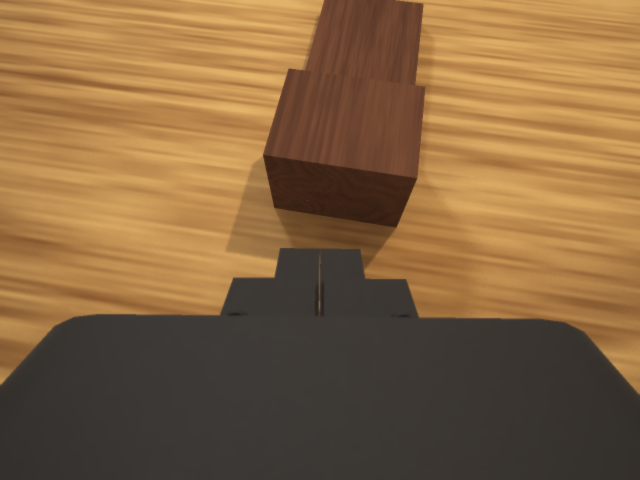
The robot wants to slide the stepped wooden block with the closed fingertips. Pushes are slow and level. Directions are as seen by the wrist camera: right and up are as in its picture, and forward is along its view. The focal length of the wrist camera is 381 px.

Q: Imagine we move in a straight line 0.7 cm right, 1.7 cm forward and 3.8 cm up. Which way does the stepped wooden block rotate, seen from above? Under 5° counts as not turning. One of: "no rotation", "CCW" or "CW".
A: no rotation
